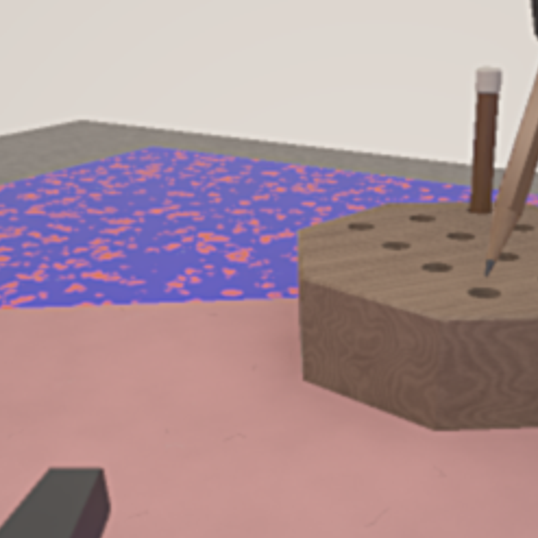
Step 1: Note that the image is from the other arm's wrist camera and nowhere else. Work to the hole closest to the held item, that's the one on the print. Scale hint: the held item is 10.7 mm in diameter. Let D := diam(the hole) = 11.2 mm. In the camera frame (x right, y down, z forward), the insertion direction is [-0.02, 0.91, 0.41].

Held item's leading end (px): (485, 276)
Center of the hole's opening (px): (484, 292)
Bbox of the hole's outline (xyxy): [466, 287, 501, 298]
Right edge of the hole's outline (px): (501, 293)
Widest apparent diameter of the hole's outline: 34 px
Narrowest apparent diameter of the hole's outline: 12 px
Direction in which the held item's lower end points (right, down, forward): [-0.32, 0.94, -0.09]
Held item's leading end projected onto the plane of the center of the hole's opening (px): (484, 296)
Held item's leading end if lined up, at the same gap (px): (485, 273)
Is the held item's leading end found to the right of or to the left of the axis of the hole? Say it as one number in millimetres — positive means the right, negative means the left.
0.3
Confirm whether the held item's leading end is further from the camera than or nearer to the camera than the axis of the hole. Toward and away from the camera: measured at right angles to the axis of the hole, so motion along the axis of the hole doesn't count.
Nearer
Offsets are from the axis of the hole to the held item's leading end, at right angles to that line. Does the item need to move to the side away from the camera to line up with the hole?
Yes
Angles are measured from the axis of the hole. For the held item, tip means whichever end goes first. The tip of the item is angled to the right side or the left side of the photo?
It is angled to the left side.
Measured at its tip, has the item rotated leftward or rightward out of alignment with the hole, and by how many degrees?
Leftward, 14°
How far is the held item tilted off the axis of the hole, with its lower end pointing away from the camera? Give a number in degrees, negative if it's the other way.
-32
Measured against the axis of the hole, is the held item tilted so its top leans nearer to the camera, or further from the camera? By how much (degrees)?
Further, 32°
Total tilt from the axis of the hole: 34°
